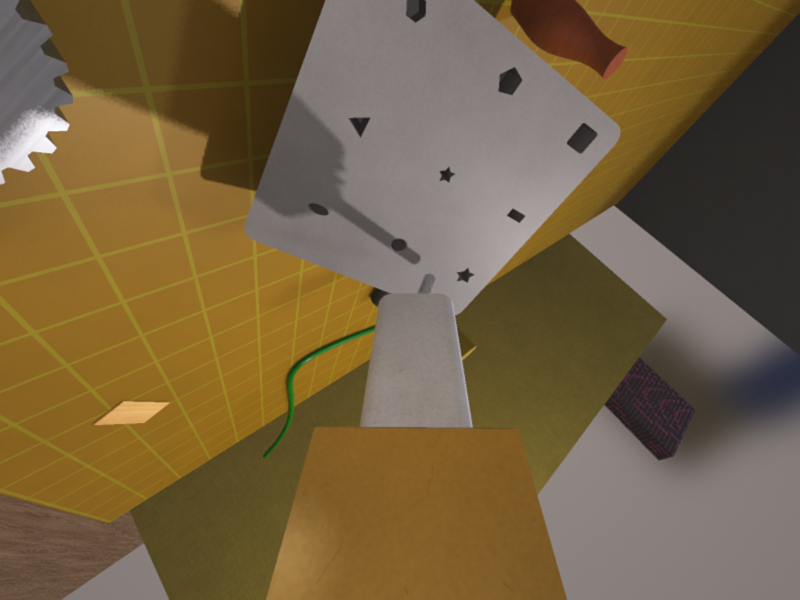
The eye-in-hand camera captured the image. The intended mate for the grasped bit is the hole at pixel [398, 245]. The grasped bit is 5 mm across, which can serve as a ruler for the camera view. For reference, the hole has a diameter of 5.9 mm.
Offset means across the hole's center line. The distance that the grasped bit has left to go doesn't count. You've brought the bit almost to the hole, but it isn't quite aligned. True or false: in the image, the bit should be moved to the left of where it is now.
True
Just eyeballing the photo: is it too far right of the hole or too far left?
It's too far right.
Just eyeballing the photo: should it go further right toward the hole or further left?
It should go further left.
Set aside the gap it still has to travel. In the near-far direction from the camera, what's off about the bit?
It's too far from the camera.
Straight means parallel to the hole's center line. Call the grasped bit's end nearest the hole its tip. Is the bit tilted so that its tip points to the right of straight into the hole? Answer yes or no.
yes
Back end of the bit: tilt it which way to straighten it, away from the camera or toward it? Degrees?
Away from the camera, 12.8°
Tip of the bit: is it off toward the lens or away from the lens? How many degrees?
Away from the lens, 12.8°
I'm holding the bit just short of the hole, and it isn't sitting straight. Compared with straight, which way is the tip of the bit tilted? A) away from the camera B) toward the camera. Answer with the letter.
A
